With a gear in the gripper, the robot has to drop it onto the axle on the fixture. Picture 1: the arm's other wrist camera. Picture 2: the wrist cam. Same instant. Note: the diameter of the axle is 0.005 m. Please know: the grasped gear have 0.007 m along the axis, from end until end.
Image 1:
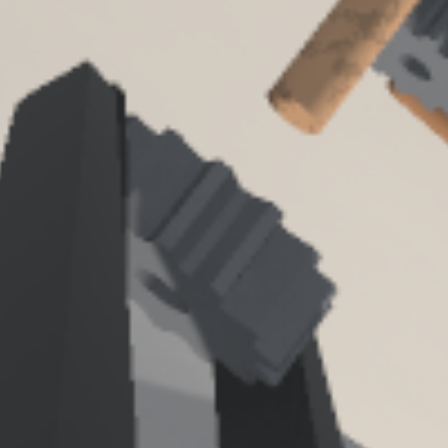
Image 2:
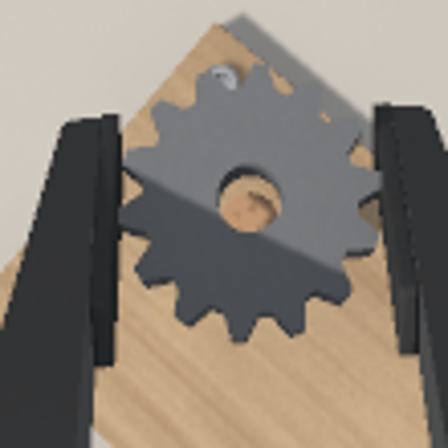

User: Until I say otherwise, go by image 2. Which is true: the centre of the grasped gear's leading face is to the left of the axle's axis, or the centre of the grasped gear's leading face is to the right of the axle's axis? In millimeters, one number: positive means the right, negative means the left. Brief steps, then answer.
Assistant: Leading end at x=250, y=208, axle at x=250, y=221
Gap along the axis ≈ 9.8 mm
Pushed straight on, it lands at x=250, y=221
Its miss has a component of 0.0 px to the right
Scale that way ≈ 11.15 px/mm
Offset = 0.0 / 11.15 = 0.0 mm
Final answer: 0.0

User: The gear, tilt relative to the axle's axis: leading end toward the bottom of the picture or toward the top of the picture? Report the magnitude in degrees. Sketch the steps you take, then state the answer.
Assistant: Leading end at x=250, y=208
10 mm back along its center line: x=249, y=193
If it were straight, that would be at x=249, y=194
The difference has a component of 0.5 px toward the top of the picture
At about 13.0 px/mm, that's 0.5 / 13.0 = 0.0 mm
Its back end leans asin(0.0 / 10) = 0° that way
Final answer: 0°
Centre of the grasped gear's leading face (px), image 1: x=219, y=211
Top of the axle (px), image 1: x=293, y=113
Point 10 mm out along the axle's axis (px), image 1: x=217, y=213
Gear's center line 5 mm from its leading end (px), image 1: x=179, y=263
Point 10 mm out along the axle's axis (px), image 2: x=250, y=208
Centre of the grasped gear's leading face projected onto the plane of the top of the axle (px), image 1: x=293, y=113
